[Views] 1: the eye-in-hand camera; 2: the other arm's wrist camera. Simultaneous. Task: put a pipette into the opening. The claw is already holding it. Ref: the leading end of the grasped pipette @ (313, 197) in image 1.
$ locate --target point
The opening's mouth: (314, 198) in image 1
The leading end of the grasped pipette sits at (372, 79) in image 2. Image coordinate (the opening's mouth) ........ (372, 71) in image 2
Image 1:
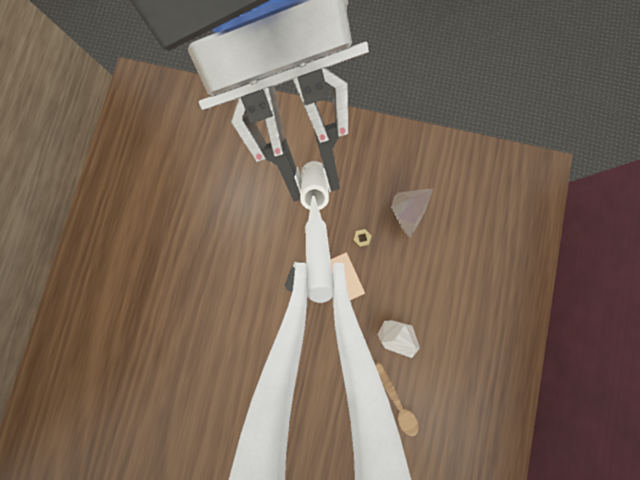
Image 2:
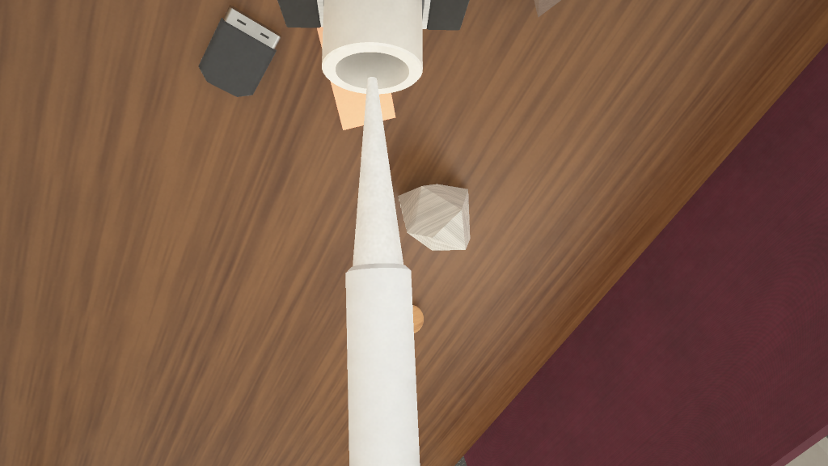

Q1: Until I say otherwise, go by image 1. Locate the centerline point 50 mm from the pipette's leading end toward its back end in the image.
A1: (316, 235)
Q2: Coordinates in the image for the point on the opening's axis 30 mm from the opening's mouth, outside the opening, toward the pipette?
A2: (314, 219)
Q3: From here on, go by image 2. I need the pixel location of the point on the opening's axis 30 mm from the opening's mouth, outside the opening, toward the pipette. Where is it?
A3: (371, 204)
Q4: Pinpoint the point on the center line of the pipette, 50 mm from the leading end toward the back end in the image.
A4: (380, 319)
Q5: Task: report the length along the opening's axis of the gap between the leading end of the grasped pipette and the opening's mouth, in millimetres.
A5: 3.5 mm
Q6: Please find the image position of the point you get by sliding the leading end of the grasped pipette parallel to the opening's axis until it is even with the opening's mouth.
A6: (372, 64)
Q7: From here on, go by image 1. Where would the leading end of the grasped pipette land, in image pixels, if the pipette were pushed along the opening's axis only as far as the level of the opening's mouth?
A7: (313, 194)
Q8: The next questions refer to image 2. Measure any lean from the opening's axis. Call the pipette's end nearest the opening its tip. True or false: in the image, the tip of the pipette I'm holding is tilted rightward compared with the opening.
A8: False
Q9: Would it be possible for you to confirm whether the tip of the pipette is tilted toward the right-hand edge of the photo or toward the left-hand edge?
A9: It is tilted toward the left-hand edge.
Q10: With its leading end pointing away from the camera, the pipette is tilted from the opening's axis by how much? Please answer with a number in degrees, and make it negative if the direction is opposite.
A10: 0.4
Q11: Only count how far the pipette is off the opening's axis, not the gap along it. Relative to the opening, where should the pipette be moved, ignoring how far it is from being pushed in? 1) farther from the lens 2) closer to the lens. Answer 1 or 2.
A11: 1
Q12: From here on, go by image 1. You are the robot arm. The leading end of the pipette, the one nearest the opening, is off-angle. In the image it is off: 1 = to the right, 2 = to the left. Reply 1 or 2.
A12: 2
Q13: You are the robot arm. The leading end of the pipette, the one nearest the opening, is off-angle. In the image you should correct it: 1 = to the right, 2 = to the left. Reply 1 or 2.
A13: 1
